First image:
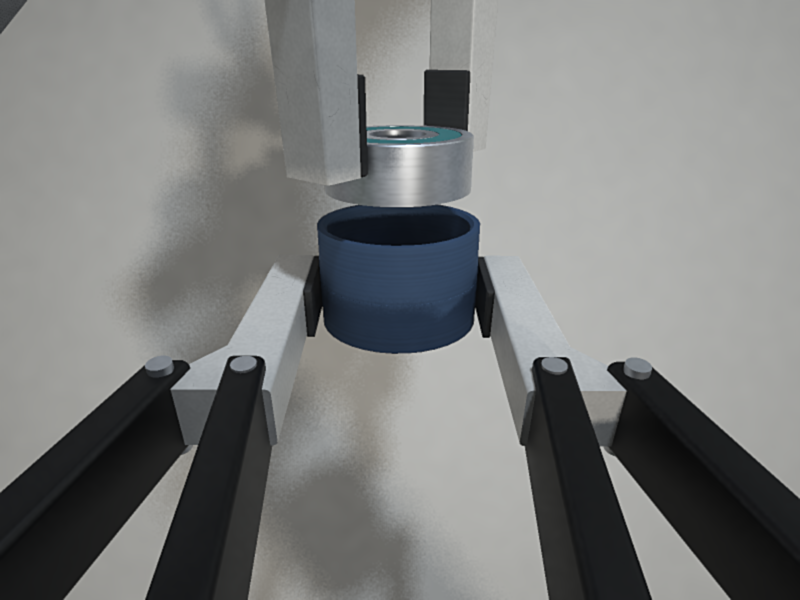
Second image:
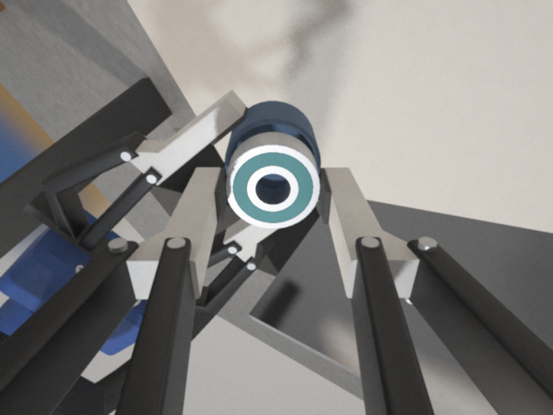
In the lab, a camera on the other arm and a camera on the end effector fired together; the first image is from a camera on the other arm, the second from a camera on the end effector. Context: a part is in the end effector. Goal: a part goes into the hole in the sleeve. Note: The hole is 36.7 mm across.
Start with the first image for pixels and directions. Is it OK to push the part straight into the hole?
Yes. It's lined up and straight, so push it straight in.
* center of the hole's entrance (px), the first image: (398, 221)
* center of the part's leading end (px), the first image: (398, 188)
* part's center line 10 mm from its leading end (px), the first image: (397, 147)
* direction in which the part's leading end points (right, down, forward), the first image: [0.00, 0.91, 0.42]
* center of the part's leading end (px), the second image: (272, 174)
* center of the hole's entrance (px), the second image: (272, 166)
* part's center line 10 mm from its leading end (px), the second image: (272, 185)
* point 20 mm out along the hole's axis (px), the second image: (273, 187)
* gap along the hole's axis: 8.5 mm
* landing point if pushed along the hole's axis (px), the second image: (272, 165)
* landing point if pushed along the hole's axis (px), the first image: (398, 221)
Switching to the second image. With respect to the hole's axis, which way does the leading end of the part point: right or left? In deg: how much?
0 deg
